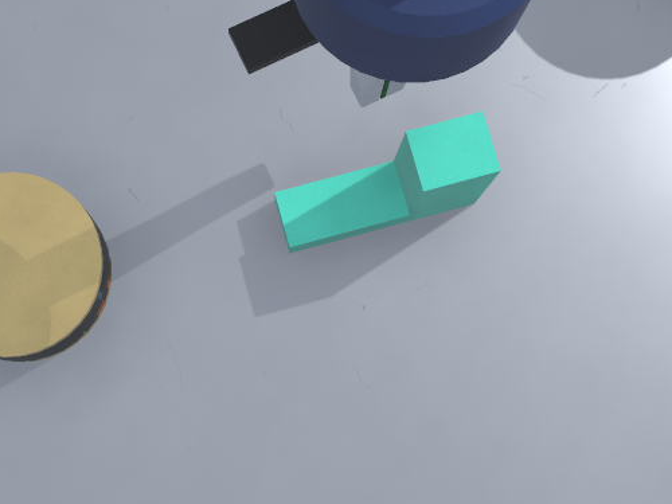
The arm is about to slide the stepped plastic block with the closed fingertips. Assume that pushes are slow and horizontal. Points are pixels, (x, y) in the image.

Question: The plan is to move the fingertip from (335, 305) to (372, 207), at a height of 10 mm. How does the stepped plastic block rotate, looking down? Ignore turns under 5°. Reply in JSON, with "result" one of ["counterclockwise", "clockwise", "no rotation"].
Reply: {"result": "clockwise"}

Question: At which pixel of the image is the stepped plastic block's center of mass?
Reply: (411, 181)
